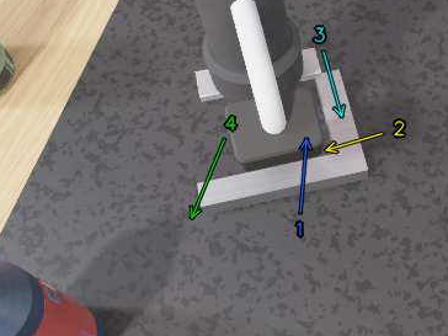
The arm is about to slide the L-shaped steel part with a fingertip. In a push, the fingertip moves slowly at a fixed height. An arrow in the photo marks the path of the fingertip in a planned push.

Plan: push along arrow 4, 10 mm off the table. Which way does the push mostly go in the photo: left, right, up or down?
down

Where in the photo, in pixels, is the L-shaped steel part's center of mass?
(304, 155)

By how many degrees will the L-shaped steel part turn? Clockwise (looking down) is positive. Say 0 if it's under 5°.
-8
